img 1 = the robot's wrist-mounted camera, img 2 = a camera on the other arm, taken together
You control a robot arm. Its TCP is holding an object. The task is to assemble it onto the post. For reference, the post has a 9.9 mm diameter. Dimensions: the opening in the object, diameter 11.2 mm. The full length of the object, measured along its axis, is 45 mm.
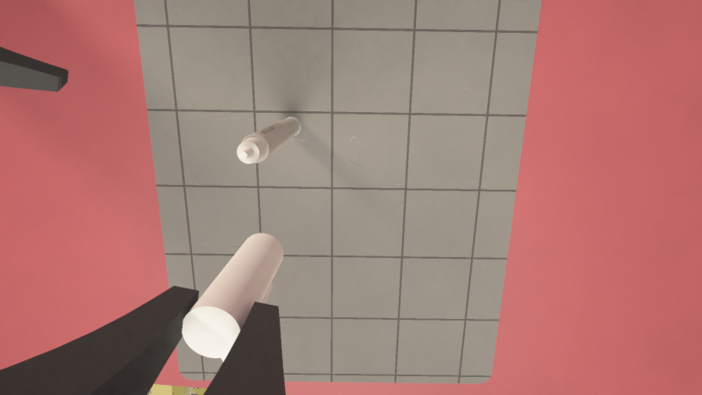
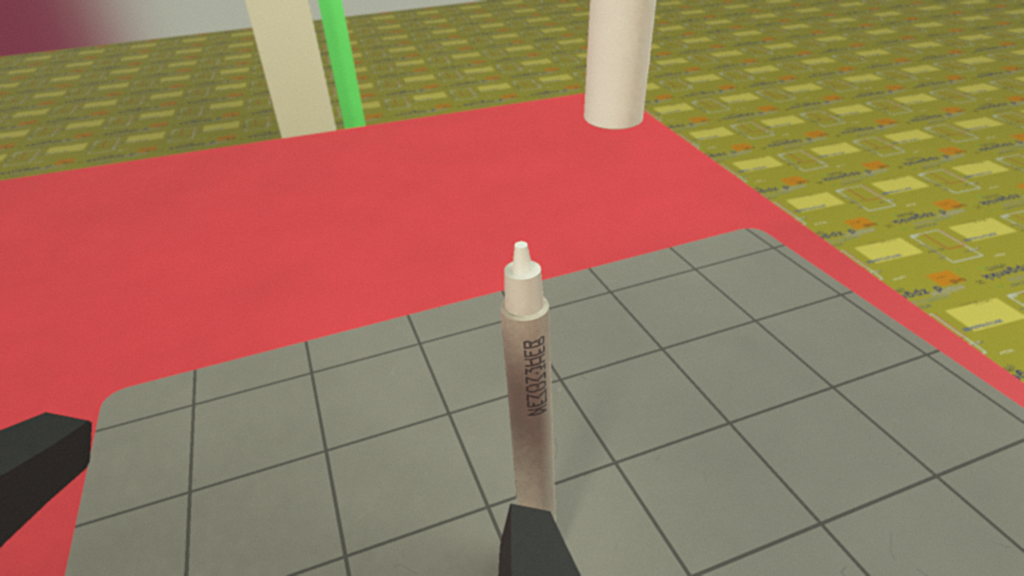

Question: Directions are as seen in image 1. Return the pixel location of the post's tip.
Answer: (243, 155)
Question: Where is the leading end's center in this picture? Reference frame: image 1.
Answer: (263, 251)
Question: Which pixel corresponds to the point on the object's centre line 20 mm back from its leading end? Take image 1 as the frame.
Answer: (244, 280)
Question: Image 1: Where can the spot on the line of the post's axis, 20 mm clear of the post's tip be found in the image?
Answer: (227, 165)
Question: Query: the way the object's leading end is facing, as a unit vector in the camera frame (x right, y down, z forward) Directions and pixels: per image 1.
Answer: [0.06, -0.29, 0.96]
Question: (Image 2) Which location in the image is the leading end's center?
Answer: (613, 118)
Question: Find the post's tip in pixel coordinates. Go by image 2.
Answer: (521, 244)
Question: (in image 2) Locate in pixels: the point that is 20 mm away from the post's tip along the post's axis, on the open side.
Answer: (516, 167)
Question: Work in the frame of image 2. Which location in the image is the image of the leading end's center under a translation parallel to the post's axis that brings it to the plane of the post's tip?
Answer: (610, 200)
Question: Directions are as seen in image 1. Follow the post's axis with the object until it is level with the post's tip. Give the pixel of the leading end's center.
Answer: (275, 229)
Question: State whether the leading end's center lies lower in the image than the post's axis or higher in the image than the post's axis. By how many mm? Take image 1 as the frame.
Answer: 29.9 mm lower
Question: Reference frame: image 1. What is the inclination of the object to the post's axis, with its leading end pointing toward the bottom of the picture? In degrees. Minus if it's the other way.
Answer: -1
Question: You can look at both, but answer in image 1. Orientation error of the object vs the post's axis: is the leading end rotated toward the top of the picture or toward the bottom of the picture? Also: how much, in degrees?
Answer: 1° up
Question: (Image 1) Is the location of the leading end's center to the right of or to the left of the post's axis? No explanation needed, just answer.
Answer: Right
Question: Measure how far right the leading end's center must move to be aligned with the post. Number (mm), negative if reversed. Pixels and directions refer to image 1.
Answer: -10.7
